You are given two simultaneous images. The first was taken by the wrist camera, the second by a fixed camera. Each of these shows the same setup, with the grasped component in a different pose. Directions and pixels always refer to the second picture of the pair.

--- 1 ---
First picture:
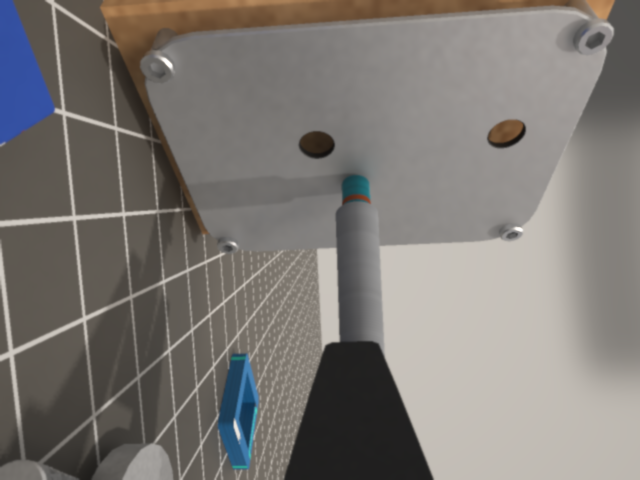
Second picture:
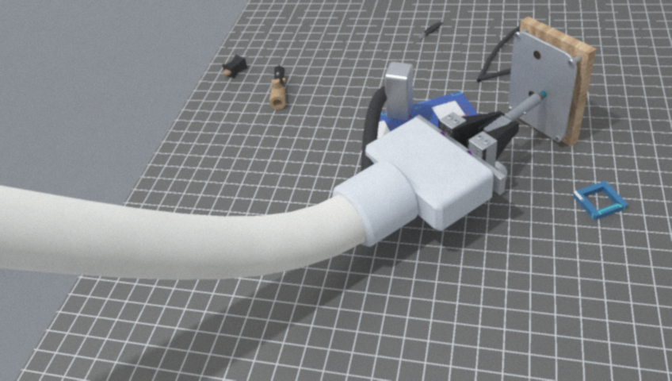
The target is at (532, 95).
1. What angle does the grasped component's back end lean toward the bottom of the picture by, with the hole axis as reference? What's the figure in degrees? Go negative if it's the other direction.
+4

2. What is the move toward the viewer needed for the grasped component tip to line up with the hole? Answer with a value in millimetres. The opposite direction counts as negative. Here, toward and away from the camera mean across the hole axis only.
-16.0

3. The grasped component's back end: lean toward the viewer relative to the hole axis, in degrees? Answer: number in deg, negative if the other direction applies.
+1

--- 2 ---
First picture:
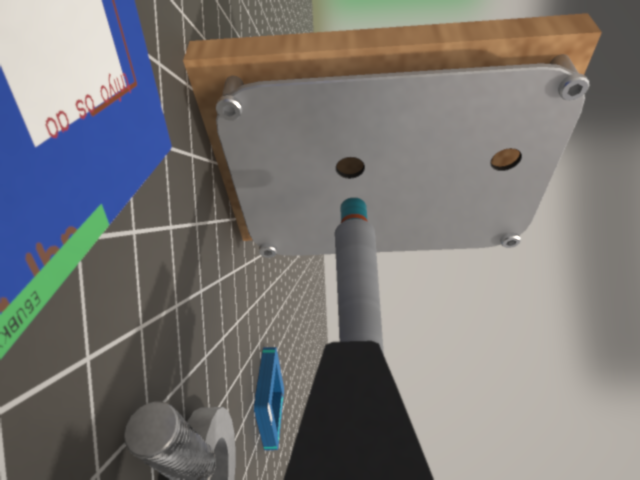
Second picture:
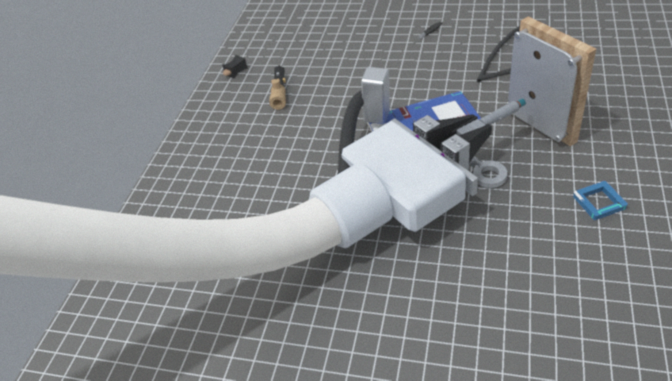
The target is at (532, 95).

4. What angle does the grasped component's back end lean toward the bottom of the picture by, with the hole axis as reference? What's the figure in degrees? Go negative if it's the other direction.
-3

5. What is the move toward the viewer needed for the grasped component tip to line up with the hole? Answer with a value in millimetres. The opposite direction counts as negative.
-1.4

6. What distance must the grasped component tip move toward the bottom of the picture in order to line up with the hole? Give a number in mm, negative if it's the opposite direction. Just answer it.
-1.3

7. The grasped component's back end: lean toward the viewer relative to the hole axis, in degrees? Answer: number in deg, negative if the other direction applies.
-2

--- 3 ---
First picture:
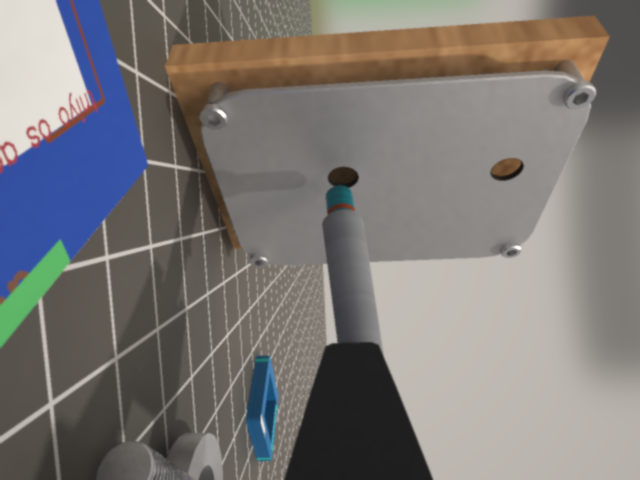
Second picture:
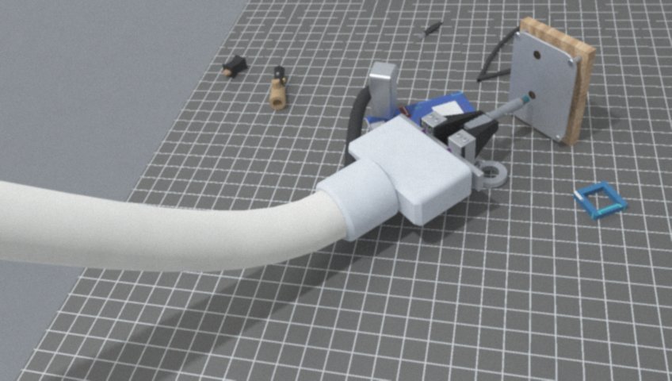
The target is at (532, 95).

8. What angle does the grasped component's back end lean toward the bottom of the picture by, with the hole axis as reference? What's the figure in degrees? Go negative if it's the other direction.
-3

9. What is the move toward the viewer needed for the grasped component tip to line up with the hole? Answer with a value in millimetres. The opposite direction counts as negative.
+1.3

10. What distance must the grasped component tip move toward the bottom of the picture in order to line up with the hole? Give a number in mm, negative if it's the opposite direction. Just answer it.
-0.6

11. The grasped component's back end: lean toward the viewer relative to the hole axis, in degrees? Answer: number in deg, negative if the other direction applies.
+4
